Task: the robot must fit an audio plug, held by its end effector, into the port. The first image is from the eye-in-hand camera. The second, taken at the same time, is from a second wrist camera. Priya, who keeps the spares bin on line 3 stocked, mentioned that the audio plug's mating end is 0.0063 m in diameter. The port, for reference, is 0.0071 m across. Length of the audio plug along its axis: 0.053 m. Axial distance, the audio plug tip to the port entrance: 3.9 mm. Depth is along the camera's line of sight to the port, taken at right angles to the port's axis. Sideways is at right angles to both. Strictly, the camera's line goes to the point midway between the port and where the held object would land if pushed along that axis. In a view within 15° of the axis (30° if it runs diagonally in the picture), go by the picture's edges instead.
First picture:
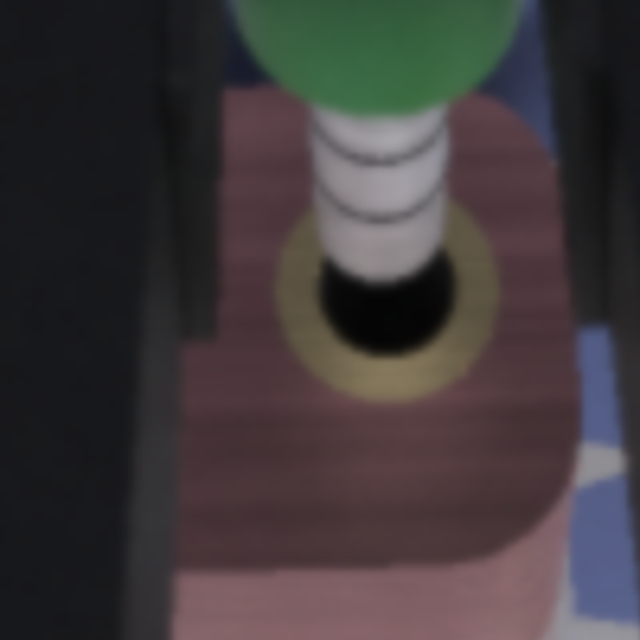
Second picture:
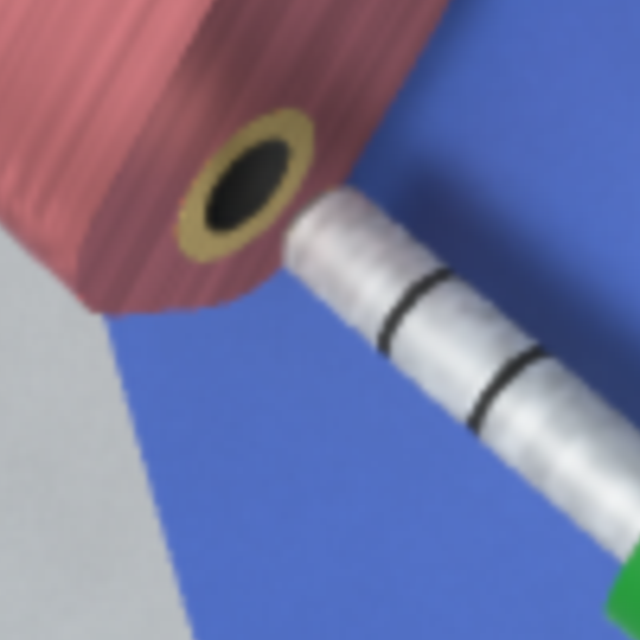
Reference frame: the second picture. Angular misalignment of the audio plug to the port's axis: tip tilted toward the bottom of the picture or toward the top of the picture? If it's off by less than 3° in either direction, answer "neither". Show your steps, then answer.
Tip at (311, 219)
20 mm back along its center line: (550, 427)
If it were straight, that would be at (550, 424)
The difference has a component of 2.6 px toward the bottom of the picture
At about 17.38 px/mm, that's 2.6 / 17.38 = 0.1 mm
Its tail end leans asin(0.1 / 20) = 0° that way
Answer: neither
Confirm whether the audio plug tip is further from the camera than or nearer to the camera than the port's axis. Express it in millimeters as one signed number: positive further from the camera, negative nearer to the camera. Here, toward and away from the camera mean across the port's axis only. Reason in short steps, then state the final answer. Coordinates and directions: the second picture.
The second picture: tip at (311, 219), port at (246, 185)
The first picture: tip at (380, 221), port at (387, 288)
Let g be the gap along the axis, d the offset away from the second picture's camera, and s the offset downward in the second picture
s ≈ -1.0 mm
In the second picture it looks 4.3 mm out along the axis: 0.88 g + 0.47 d = 4.3
In the first picture it looks 3.2 mm out along the axis: 0.29 g + 0.88 d - 0.38 s = 3.2
Solving: g = 3.9 mm, d = 1.9 mm
Answer: +1.9
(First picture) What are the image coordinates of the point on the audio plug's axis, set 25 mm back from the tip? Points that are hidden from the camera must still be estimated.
(378, 24)
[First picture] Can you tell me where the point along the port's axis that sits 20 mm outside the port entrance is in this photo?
(380, 151)
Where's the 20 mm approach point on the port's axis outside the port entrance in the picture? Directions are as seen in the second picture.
(481, 389)
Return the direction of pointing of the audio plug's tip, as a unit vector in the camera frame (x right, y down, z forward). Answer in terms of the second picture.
[-0.75, -0.58, 0.30]
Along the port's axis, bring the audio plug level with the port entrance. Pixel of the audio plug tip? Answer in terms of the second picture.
(268, 182)
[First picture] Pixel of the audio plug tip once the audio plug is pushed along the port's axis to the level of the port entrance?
(381, 246)
